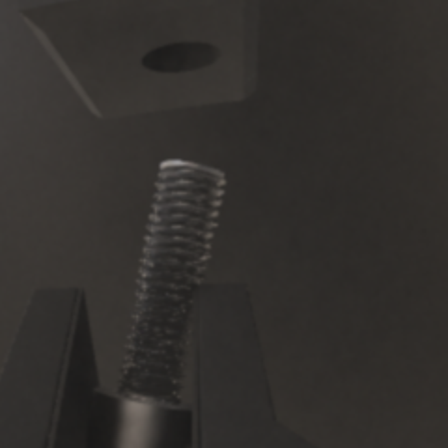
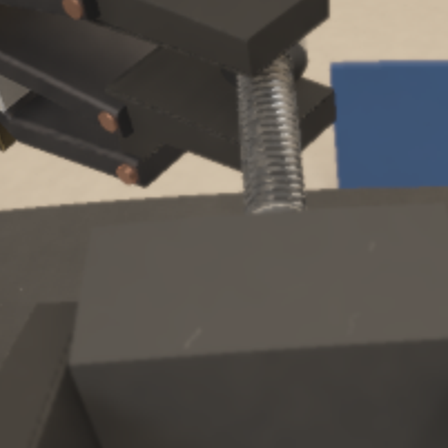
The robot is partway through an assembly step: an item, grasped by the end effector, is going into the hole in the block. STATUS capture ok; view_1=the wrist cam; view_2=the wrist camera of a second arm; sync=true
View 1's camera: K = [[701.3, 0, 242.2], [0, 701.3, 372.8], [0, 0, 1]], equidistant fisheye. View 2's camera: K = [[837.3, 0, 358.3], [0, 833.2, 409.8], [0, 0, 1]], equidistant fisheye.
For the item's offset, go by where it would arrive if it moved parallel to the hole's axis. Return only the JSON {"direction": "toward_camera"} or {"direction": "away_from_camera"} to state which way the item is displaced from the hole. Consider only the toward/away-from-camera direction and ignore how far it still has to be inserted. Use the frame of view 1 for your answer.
{"direction": "away_from_camera"}
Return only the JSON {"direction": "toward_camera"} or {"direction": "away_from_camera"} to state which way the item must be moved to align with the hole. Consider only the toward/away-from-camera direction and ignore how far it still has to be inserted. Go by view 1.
{"direction": "toward_camera"}
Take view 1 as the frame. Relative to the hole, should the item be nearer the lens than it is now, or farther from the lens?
Nearer
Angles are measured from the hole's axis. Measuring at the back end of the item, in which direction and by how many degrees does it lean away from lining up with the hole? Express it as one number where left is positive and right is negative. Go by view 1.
+18°
